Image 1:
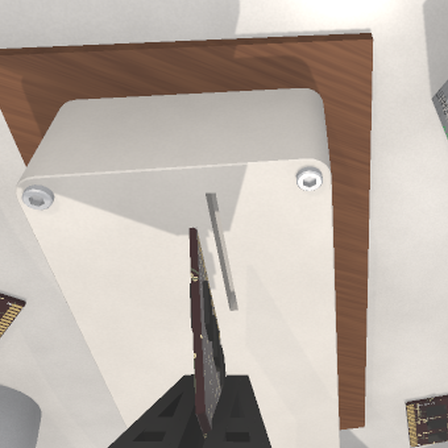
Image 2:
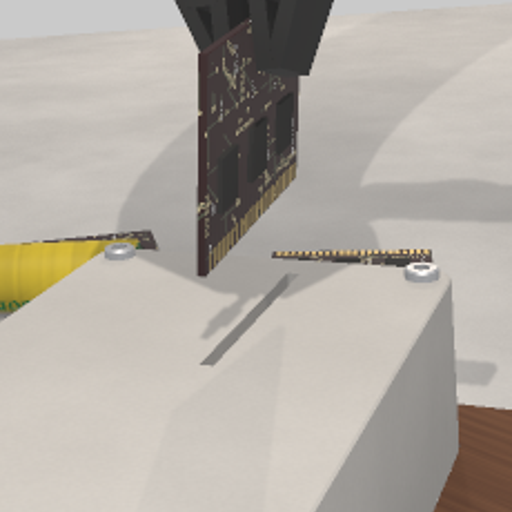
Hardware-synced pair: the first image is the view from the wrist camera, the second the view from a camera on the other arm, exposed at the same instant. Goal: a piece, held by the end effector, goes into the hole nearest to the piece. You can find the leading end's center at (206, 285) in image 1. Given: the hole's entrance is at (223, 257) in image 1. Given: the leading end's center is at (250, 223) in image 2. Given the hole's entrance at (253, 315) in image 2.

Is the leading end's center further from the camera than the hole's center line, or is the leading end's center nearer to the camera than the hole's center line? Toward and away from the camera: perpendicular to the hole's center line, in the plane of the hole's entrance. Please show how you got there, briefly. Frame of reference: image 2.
Image 2: leading end at (250, 223), hole at (253, 315)
Image 1: leading end at (206, 285), hole at (223, 257)
Let g be the gap along the axis, d the offset away from image 2's camera, and s the offset to the right in image 2
s ≈ 0.5 mm
In image 2 it looks 16.3 mm out along the axis: 0.94 g + 0.35 d = 16.3
In image 1 it looks 6.9 mm out along the axis: 0.74 g - 0.57 d - 0.36 s = 6.9
Solving: g = 14.8 mm, d = 6.8 mm
Answer: Further
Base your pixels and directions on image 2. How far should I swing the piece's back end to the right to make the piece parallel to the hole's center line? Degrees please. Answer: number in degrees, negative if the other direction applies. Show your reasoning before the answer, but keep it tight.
Leading end at (250, 223)
30 mm back along its center line: (253, 68)
If it were straight, that would be at (240, 61)
The difference has a component of 12.9 px to the right
At about 5.62 px/mm, that's 12.9 / 5.62 = 2.3 mm
Its back end leans asin(2.3 / 30) = 4° that way, so its leading end points to the left
Answer: -4
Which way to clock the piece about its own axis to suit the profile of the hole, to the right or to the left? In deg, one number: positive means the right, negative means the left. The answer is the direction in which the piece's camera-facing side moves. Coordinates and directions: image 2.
2
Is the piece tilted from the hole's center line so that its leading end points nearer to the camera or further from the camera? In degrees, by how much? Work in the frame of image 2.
9° further
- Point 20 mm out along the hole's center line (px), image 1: (216, 319)
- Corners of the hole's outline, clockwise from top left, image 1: (205, 193), (215, 192), (238, 310), (229, 311)
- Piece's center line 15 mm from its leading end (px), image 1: (209, 342)
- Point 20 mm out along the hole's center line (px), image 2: (246, 206)
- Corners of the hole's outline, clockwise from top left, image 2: (287, 272), (299, 273), (213, 366), (199, 364)
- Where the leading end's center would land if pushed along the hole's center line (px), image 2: (255, 301)
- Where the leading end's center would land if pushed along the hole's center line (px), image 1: (212, 240)
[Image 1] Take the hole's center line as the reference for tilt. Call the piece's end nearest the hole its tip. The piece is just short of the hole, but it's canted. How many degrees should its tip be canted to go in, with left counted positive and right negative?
-9°
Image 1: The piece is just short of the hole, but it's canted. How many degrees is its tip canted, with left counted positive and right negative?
+9°
